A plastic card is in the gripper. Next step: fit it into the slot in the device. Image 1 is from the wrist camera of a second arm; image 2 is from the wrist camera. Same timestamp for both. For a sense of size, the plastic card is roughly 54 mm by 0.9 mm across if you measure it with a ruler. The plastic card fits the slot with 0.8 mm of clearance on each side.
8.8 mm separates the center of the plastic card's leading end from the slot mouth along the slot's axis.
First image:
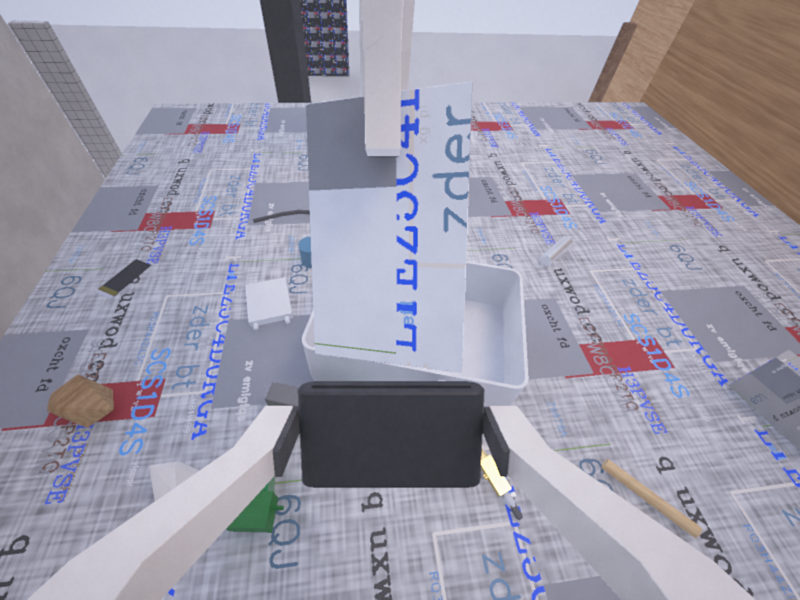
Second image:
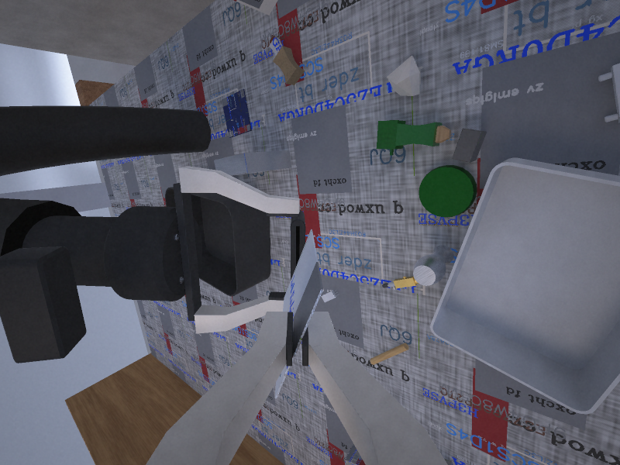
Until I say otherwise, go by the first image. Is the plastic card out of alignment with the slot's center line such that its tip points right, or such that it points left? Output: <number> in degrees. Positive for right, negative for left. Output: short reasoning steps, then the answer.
Tip at (383, 362)
50 mm back along its center line: (383, 214)
If it were straight, that would be at (383, 214)
The difference has a component of 0.0 px right
At about 3.1 px/mm, that's 0.0 / 3.1 = 0.0 mm
Its rear end leans asin(0.0 / 50) = 0° that way
Answer: 0

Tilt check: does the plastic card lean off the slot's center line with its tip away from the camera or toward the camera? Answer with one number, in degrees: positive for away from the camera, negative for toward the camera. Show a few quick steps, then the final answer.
If it were straight, the plastic card would be seen about 70° from end-on
It's seen about 70° from end-on
Its rear end leans 70 - 70 = 0°
Answer: 0

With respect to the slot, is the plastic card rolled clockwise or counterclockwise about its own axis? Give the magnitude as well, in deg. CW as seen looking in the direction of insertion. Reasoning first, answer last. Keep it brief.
Across its tip, its midline runs from (318, 354) to (457, 371)
Matched to the slot, that would run from (309, 362) to (457, 362)
So it's rolled about 20° clockwise
Answer: 20° clockwise

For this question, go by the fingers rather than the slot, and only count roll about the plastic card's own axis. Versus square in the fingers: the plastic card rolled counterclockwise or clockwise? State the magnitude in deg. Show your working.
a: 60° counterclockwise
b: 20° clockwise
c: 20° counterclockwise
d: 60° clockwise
Across its tip, its midline runs from (318, 354) to (457, 371)
Square in the fingers, that would run from (309, 362) to (457, 362)
So it's rolled about 20° clockwise
Answer: b

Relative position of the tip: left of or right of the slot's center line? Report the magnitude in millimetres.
2.6 mm left

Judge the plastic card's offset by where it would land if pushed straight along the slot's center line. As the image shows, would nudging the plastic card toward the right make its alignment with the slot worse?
No
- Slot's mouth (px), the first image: (391, 386)
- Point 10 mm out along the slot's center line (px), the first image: (391, 359)
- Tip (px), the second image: (297, 264)
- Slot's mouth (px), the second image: (297, 263)
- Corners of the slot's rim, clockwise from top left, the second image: (296, 226), (299, 226), (299, 297), (295, 297)
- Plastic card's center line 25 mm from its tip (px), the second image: (297, 280)
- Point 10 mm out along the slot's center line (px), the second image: (297, 268)
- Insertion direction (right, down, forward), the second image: [-0.02, -0.26, 0.96]
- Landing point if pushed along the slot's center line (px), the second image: (297, 259)
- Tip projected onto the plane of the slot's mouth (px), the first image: (383, 386)
